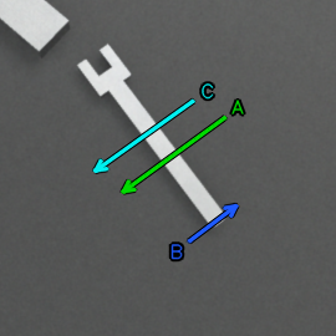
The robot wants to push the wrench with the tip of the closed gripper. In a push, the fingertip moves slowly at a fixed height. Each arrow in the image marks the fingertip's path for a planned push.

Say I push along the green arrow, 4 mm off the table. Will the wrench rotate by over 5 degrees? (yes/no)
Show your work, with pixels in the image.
The push goes from (224, 118) to (123, 191).
In the image, it goes mostly left.
The center of mass is at (147, 129).
The push's line passes below the center of mass.
Pushing left, below the center of mass, turns it clockwise.
Answer: yes
